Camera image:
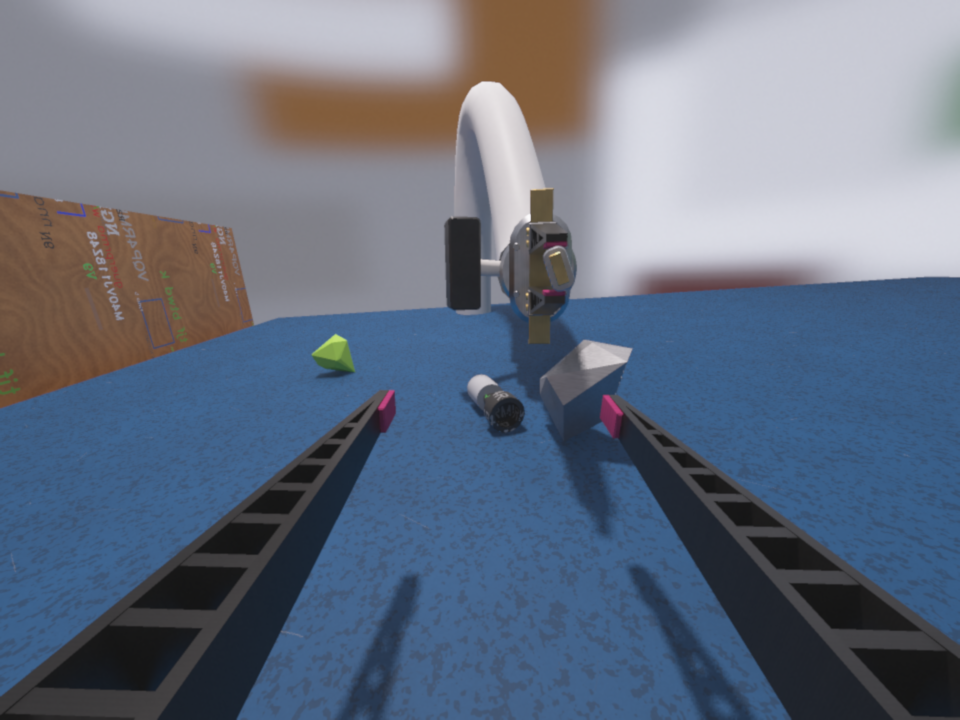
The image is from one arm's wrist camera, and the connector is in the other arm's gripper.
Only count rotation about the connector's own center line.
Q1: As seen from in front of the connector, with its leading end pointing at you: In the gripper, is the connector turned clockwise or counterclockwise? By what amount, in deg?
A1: Counterclockwise, 19°
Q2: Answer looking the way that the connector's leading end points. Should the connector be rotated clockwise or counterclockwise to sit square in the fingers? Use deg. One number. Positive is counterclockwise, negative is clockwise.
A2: +19
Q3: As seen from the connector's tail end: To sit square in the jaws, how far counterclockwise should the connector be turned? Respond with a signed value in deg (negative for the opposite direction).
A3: +19
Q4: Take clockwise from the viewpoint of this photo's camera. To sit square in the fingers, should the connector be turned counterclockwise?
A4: No
